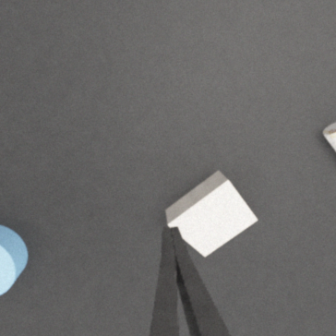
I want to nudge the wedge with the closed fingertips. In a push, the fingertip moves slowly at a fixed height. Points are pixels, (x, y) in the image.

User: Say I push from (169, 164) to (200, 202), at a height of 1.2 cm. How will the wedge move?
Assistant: It slides along with almost no turn.
